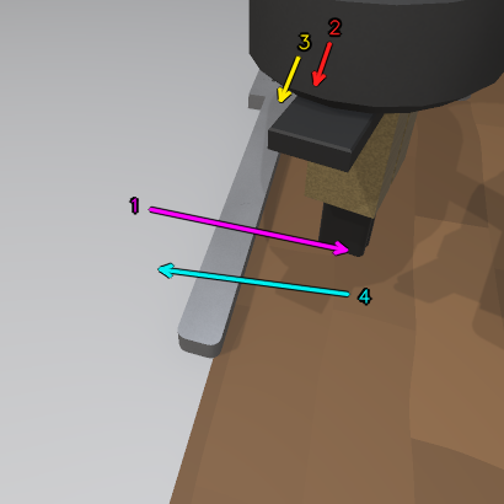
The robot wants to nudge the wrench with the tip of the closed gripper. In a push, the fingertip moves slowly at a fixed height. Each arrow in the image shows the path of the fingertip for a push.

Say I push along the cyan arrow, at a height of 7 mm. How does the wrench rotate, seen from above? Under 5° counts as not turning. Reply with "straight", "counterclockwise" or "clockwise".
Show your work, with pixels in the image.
The push goes from (347, 294) to (161, 269).
In the image, it goes mostly left.
The center of mass is at (259, 162).
The push's line passes below the center of mass.
Pushing left, below the center of mass, turns it clockwise.
Answer: clockwise
